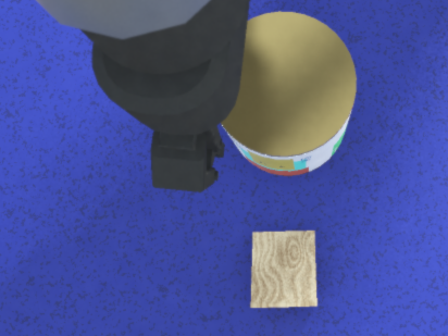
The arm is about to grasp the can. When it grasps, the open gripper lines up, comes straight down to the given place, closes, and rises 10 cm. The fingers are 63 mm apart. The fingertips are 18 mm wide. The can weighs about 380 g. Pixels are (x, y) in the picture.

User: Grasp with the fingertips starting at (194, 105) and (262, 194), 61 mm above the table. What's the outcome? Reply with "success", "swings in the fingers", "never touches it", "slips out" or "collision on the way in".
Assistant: slips out
